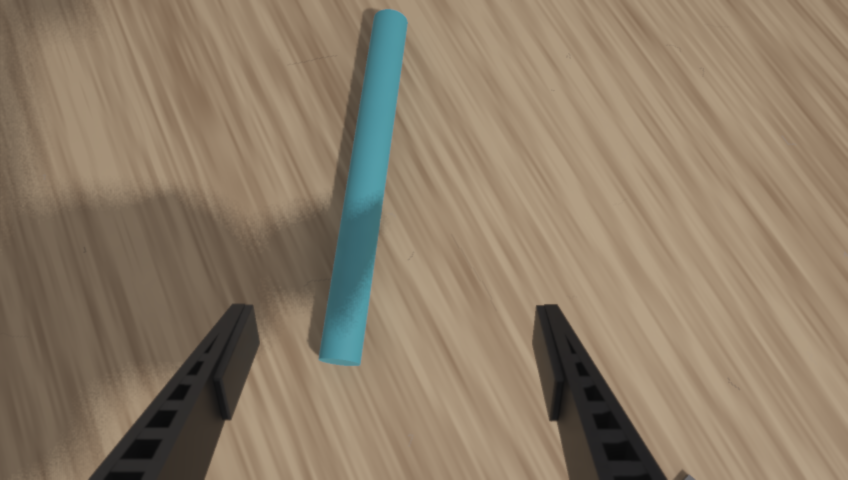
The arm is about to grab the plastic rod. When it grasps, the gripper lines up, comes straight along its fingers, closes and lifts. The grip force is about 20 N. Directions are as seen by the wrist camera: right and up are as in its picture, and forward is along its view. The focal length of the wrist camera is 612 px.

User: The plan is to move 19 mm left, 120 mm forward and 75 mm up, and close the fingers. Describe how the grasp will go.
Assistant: It's held firmly, and lifts cleanly.

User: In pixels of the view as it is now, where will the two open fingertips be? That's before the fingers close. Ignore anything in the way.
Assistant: (285, 135) and (449, 134)

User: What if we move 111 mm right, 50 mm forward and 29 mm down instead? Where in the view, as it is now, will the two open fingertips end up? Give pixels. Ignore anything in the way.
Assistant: (597, 383) and (813, 383)

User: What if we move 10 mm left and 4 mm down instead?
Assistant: (221, 337) and (497, 337)
